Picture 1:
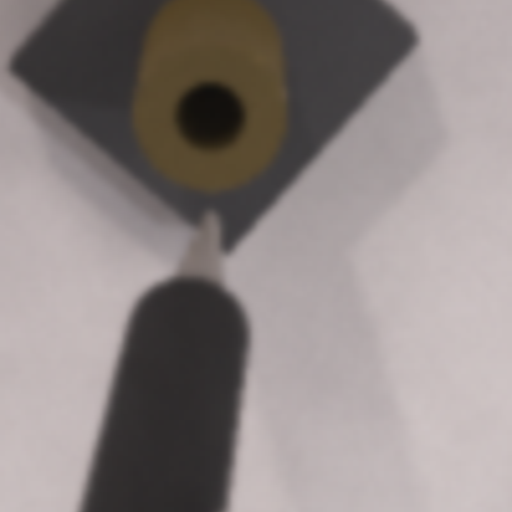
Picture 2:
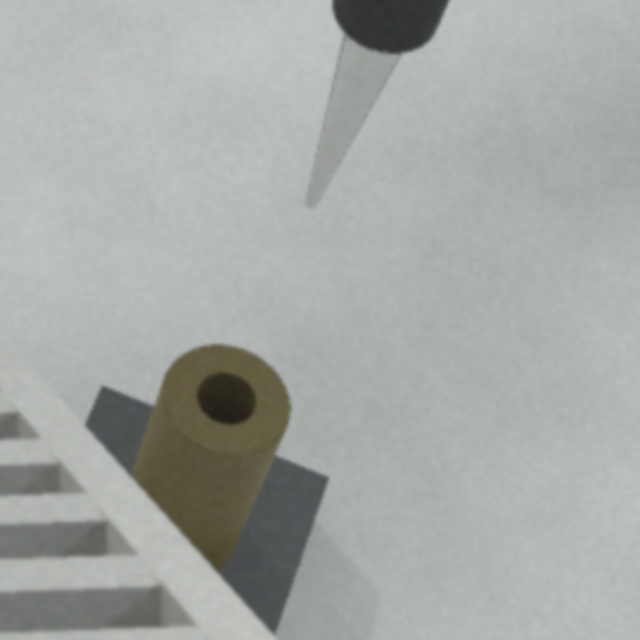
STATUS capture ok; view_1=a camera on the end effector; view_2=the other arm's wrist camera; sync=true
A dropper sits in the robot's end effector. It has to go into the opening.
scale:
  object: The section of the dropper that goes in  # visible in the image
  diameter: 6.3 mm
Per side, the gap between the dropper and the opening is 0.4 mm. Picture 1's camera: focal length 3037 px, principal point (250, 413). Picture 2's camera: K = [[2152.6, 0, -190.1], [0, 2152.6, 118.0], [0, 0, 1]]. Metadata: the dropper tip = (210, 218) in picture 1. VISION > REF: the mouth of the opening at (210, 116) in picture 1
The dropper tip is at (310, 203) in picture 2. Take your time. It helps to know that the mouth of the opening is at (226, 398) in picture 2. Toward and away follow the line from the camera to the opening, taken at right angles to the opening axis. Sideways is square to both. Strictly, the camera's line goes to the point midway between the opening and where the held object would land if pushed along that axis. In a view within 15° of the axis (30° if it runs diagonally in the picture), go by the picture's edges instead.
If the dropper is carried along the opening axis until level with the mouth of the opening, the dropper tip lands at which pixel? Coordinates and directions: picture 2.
(232, 402)
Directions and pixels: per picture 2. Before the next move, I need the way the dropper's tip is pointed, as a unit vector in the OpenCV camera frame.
[-0.01, 0.56, 0.83]
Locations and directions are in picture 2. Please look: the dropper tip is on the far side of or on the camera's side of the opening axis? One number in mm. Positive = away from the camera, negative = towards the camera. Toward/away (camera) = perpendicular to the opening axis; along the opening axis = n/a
0
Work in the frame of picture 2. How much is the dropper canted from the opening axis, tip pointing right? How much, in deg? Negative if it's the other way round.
0
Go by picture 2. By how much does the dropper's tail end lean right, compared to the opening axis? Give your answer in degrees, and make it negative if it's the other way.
0
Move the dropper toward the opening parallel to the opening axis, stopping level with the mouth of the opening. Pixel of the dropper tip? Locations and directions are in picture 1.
(214, 124)
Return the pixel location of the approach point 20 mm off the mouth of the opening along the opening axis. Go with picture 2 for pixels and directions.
(260, 309)
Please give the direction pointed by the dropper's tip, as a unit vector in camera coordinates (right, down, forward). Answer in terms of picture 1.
[0.04, -0.33, 0.94]
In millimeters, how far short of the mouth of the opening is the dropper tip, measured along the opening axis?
42 mm
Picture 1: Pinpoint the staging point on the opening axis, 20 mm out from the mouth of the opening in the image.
(208, 158)
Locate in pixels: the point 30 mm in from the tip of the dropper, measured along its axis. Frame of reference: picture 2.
(376, 33)
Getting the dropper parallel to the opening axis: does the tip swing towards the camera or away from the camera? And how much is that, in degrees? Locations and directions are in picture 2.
Towards, 4°
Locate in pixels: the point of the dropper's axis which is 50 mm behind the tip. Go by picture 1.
(174, 405)
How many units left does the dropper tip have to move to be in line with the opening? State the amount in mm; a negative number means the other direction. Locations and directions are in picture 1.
0
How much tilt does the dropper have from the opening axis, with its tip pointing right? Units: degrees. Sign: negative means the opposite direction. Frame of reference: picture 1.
2
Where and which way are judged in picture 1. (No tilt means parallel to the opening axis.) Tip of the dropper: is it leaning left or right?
Right.
